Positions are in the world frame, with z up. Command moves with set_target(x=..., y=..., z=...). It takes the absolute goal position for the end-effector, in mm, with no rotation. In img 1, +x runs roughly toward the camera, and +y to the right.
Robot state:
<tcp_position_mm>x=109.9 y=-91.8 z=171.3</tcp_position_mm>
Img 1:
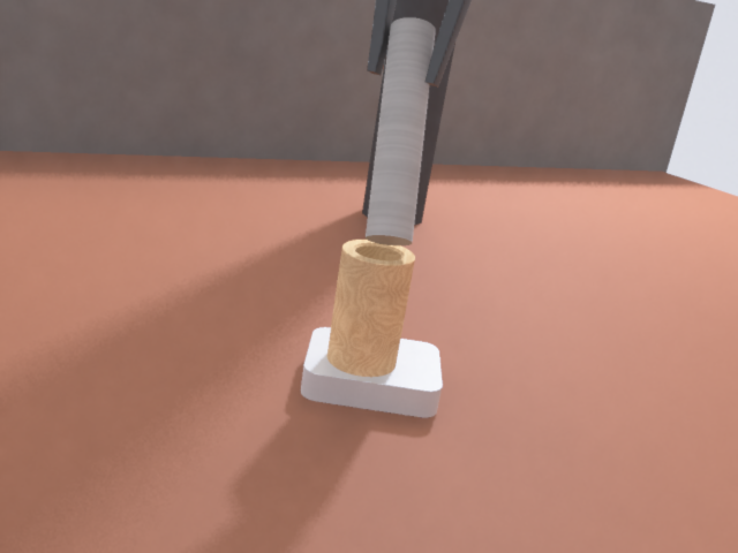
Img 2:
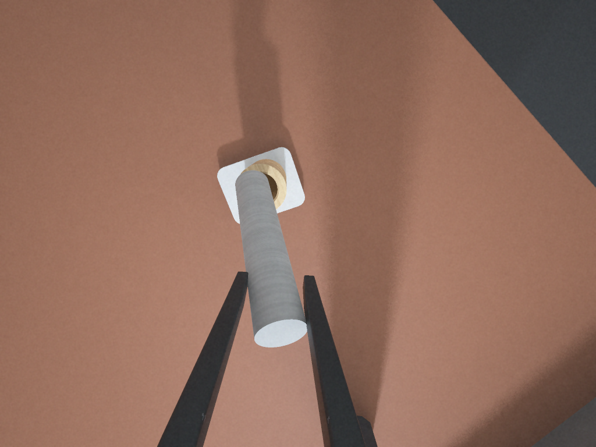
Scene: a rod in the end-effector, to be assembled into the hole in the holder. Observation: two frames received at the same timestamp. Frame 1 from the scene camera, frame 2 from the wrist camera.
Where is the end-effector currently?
x=109.9 y=-91.8 z=171.3
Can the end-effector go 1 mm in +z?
set_target(x=109.9, y=-91.8, z=172.3)
